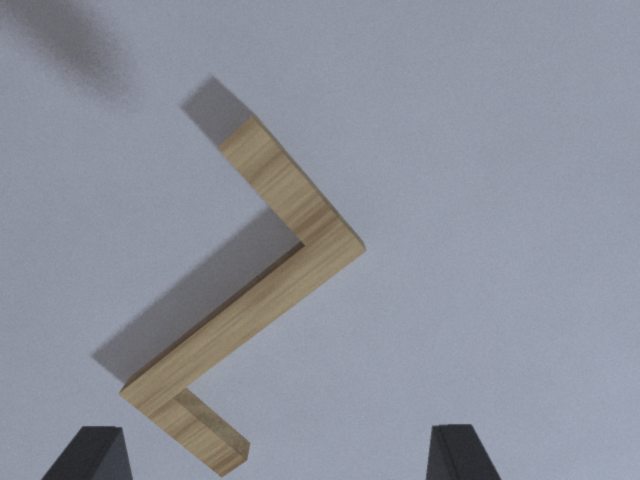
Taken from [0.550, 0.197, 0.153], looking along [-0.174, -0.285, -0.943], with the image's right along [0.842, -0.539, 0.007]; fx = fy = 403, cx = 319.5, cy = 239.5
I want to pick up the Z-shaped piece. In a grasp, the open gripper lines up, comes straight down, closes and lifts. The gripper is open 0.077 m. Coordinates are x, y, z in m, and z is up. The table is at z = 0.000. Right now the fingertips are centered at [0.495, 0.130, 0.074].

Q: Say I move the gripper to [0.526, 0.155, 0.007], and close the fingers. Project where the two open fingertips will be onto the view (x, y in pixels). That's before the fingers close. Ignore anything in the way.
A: [223, 232] and [424, 232]

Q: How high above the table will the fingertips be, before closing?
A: 0.007 m

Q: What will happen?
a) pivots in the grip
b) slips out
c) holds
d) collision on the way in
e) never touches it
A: c
